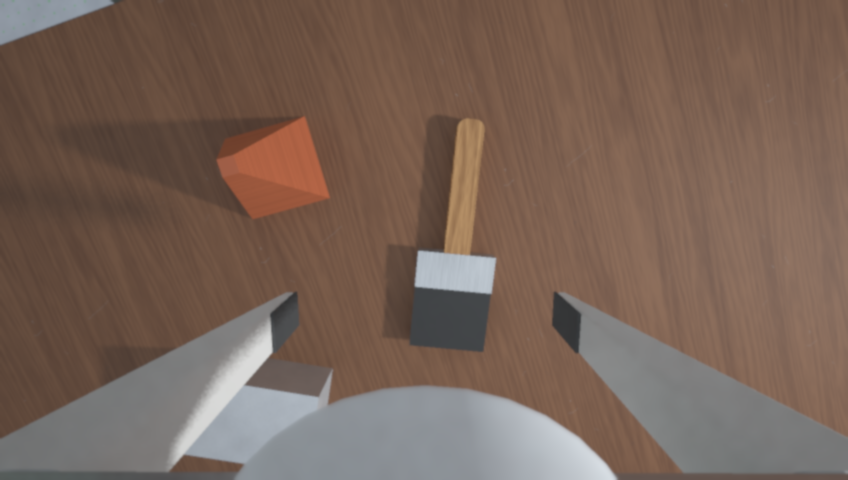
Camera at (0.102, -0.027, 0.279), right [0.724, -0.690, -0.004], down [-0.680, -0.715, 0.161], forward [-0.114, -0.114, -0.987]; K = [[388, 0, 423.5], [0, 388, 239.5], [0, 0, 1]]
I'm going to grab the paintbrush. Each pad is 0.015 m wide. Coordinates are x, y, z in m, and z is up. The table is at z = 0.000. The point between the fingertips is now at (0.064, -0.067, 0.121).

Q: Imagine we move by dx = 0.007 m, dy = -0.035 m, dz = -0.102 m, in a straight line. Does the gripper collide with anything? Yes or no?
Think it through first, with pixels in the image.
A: Path of the gripper's tip: (425, 308) to (466, 287)
Height above the table: 0.121 m to 0.019 m
Nothing is in the way.
Answer: No
